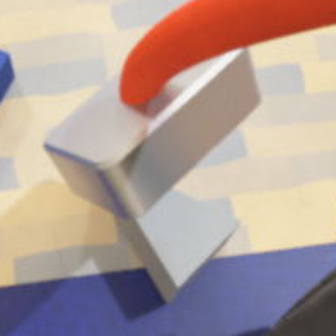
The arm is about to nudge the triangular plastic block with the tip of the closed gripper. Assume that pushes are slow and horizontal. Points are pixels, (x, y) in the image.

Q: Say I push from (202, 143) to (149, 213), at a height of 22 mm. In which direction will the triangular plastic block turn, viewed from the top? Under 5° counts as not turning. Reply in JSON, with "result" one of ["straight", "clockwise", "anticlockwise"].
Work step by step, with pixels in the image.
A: In the image, it goes mostly down.
The center of mass is at (165, 231). Projected to the push's height, it's at (167, 226).
The push's line passes left of the center of mass.
Pushing down, left of the center of mass, turns it counterclockwise.
Answer: {"result": "anticlockwise"}
